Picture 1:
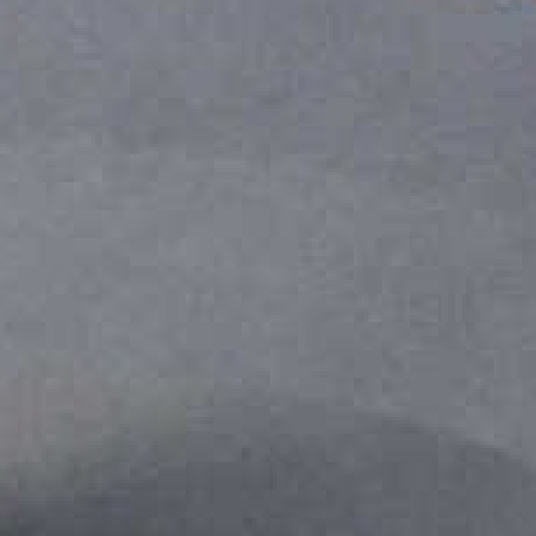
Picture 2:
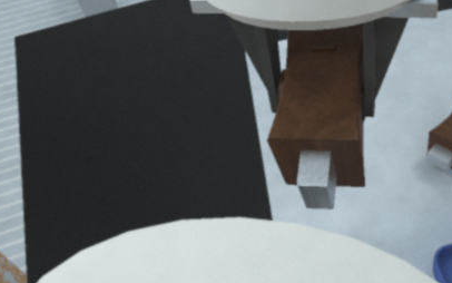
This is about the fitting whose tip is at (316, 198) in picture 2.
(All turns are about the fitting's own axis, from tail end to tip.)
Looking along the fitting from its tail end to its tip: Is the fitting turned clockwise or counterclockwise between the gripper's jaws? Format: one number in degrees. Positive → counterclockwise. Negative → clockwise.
0
